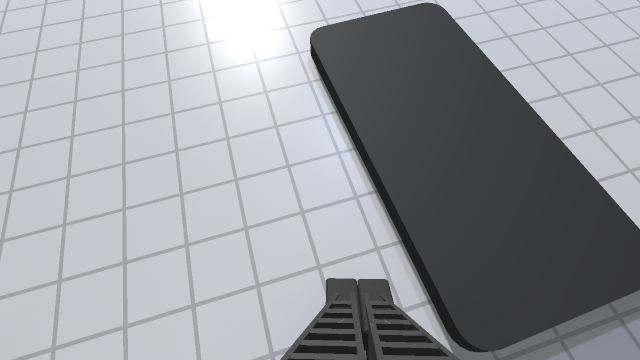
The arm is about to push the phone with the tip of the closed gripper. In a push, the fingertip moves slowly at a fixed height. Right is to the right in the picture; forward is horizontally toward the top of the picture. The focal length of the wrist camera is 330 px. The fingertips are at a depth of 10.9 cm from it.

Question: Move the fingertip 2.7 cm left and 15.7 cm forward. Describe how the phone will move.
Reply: It slides along with almost no turn.

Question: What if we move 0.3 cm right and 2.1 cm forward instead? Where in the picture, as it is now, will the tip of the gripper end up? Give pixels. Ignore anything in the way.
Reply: (363, 228)
